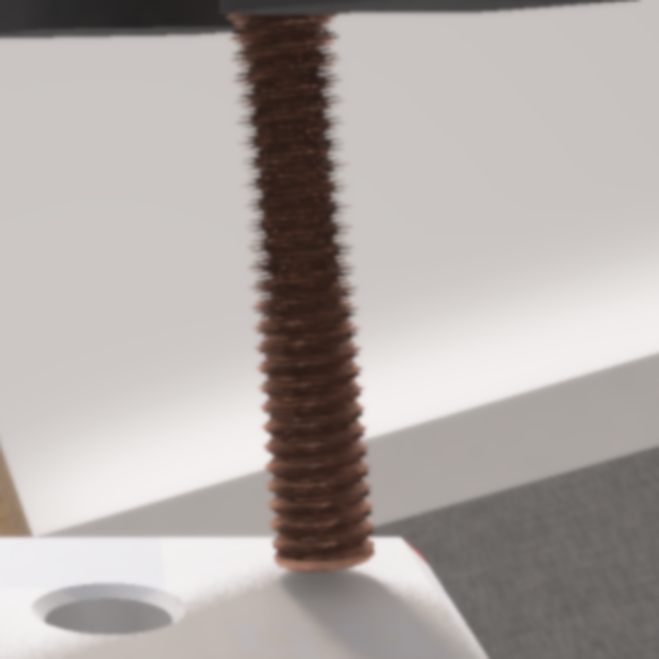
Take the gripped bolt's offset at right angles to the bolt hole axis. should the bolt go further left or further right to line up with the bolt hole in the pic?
further left
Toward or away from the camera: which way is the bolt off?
Away from the camera
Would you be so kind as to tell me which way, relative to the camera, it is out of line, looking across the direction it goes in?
Away from the camera
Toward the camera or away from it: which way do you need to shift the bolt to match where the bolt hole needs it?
Toward
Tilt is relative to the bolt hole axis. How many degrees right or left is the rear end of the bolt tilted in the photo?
6° left.
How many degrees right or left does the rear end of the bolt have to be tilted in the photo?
6° right.
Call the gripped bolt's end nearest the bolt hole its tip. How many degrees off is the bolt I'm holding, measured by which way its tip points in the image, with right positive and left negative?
6°
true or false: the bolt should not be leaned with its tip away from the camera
false
